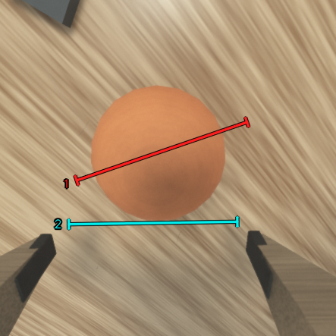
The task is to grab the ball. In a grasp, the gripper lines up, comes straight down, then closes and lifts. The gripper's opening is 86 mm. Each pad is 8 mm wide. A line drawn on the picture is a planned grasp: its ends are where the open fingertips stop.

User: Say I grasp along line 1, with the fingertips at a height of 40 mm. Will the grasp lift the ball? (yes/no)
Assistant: yes
